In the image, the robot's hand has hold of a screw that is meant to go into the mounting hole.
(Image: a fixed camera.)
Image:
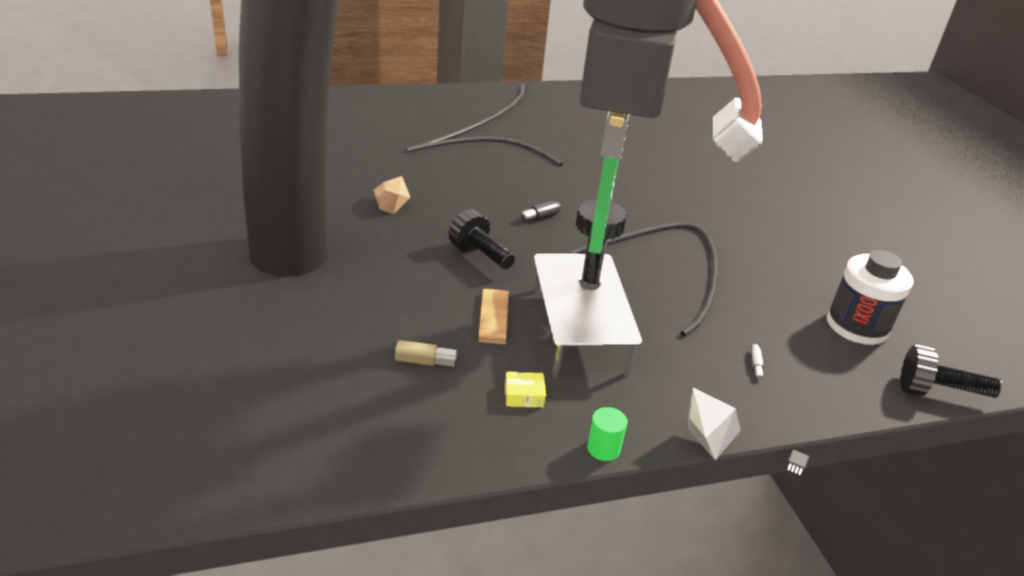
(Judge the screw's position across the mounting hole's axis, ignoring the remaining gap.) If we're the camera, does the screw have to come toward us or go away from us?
toward us

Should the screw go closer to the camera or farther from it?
Closer

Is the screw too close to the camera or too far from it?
Too far
